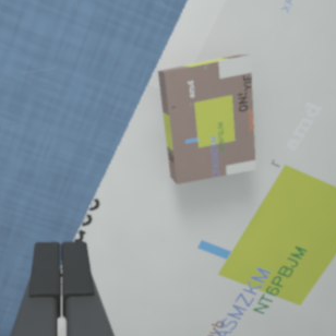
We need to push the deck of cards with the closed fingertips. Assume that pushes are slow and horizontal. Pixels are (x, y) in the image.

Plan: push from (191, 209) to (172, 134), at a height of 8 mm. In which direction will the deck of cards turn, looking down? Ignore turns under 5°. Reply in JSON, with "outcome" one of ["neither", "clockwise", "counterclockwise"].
{"outcome": "clockwise"}
